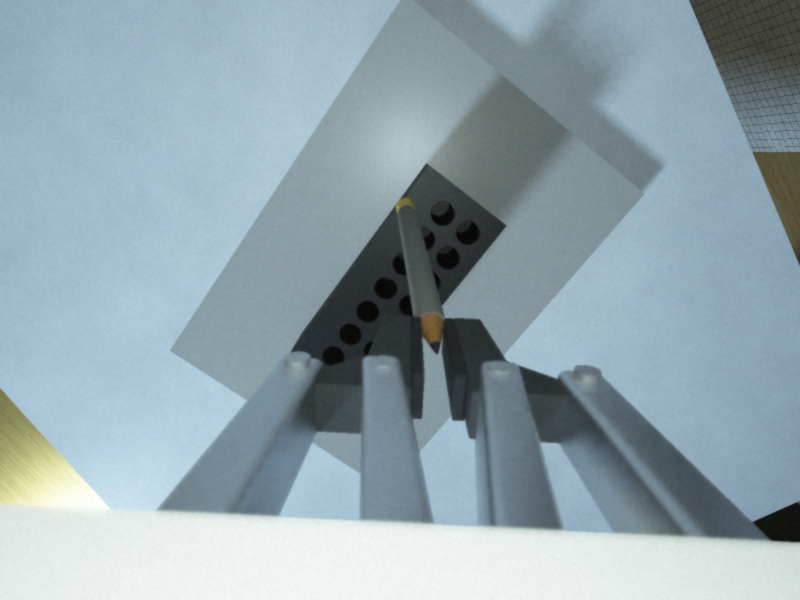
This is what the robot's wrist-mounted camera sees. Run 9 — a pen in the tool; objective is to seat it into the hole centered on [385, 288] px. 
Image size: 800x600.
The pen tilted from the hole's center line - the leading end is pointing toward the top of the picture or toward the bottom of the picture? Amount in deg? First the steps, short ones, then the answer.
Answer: Leading end at [405, 206]
50 mm back along its center line: [413, 246]
If it were straight, that would be at [403, 221]
The difference has a component of 25.4 px toward the bottom of the picture
At about 2.9 px/mm, that's 25.4 / 2.9 = 8.8 mm
Its tail end leans asin(8.8 / 50) = 10° that way, so its leading end points toward the top of the picture
So: up, 10°

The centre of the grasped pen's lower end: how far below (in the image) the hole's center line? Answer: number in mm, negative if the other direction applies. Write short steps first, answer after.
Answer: Leading end at [405, 206], hole at [385, 288]
Gap along the axis ≈ 10.2 mm
Pushed straight in, it lands at [405, 203]
Its miss has a component of 84.5 px toward the top of the picture
Scale that way ≈ 2.12 px/mm
Offset = 84.5 / 2.12 = 39.9 mm
So: -39.9

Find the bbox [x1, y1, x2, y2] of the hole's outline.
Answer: [374, 277, 397, 299]

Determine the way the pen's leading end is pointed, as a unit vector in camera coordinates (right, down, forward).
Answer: [-0.05, -0.45, 0.89]

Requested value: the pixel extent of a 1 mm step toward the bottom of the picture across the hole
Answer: 2.0
